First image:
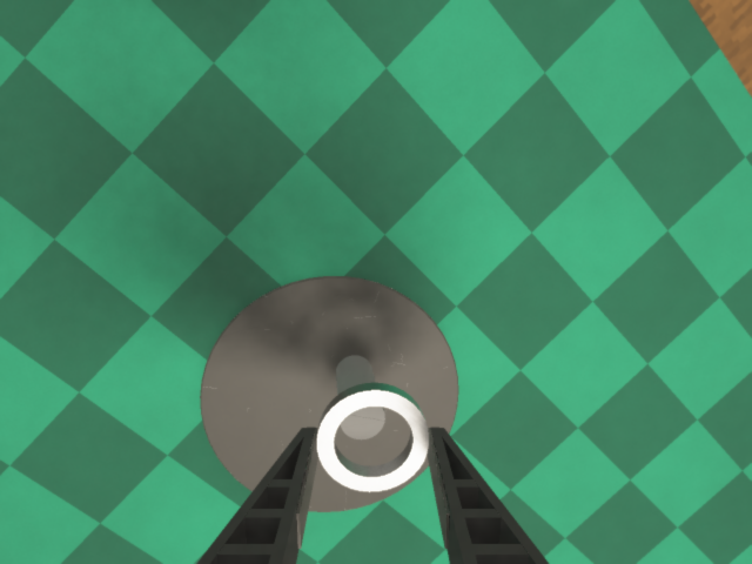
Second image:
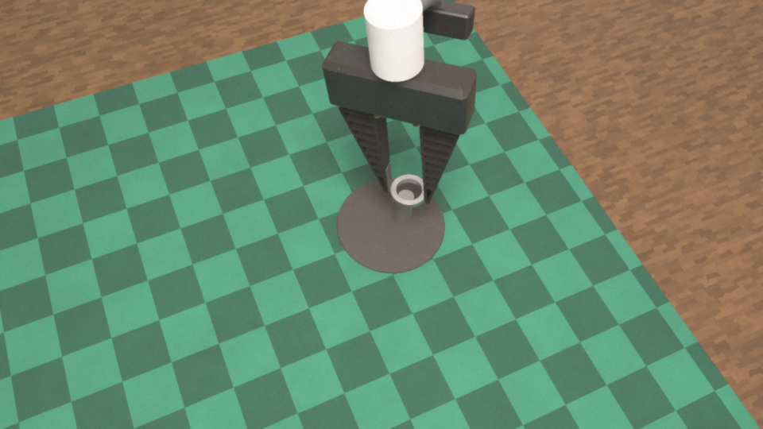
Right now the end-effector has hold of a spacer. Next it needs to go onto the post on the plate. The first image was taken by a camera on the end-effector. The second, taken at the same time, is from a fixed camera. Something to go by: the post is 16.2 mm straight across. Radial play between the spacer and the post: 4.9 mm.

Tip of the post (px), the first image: [362, 419]
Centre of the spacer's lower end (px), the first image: [372, 432]
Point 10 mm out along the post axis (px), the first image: [365, 435]
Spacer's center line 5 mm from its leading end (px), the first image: [373, 440]
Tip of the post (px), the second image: [406, 196]
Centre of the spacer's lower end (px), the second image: [408, 192]
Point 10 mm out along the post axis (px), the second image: [406, 191]
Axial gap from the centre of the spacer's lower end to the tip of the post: 8 mm
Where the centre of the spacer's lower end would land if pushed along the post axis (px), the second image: [408, 197]
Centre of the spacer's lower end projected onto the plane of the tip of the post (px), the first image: [369, 419]

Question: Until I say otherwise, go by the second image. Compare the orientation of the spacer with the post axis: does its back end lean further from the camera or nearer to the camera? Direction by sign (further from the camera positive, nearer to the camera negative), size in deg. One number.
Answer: 1

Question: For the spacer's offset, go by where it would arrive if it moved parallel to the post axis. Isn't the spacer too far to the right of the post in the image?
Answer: Yes

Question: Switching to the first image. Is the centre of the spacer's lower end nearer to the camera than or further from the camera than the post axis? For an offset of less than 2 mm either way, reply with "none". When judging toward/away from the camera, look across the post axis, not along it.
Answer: none
